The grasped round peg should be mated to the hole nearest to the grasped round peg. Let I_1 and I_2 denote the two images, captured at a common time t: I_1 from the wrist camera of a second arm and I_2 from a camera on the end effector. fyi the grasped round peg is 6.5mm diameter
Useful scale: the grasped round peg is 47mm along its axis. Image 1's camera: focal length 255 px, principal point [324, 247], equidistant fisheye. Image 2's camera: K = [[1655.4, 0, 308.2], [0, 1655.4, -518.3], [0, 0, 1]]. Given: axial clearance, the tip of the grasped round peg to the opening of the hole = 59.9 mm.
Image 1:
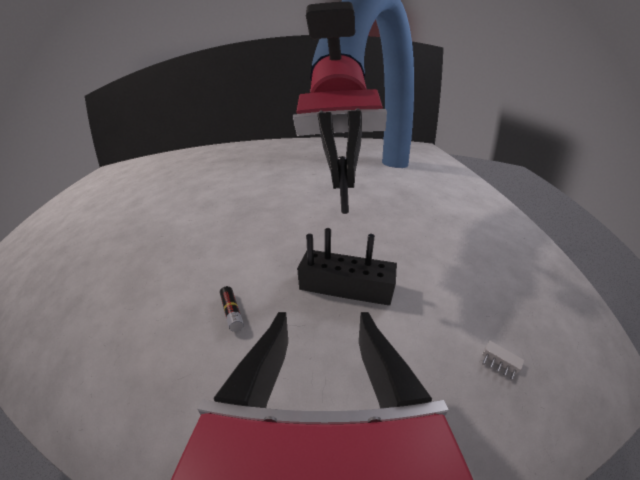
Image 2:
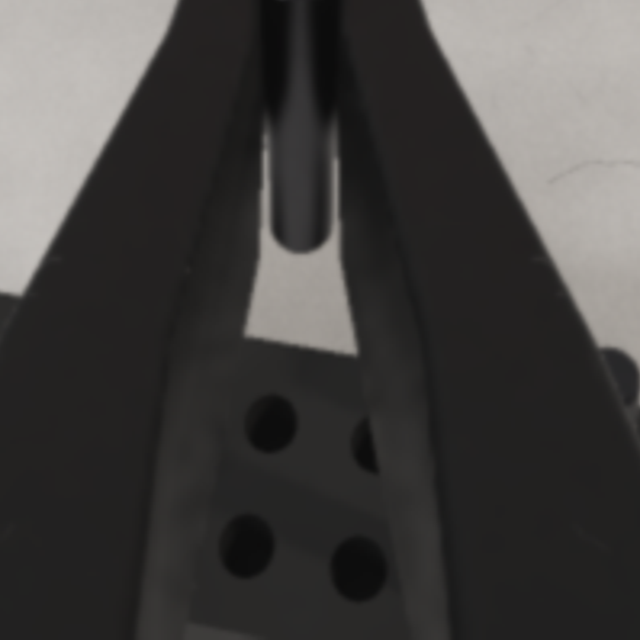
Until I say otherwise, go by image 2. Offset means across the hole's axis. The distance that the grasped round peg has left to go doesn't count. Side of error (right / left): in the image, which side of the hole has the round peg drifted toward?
Left
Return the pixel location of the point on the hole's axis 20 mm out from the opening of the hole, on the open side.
[368, 380]
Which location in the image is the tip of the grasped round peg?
[301, 224]
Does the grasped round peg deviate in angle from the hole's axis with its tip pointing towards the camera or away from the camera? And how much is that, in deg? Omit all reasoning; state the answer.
Away, 1°
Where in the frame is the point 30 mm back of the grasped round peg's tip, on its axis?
[300, 69]
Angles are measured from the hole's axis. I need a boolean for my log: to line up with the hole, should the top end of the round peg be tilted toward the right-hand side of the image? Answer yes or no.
no
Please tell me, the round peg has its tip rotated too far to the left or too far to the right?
Too far to the left.
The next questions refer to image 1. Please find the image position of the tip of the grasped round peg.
[345, 212]
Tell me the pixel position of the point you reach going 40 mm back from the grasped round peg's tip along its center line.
[342, 166]
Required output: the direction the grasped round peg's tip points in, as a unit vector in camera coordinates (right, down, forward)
[0.09, 0.81, 0.58]
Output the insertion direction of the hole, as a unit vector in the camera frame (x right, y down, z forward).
[0.00, 0.81, 0.58]
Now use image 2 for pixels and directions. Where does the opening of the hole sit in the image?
[378, 443]
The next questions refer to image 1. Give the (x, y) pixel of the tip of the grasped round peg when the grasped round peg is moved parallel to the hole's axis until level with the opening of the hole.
[342, 268]
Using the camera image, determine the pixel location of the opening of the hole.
[338, 268]
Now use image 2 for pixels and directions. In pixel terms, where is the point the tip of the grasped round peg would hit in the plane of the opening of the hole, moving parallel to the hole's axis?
[342, 444]
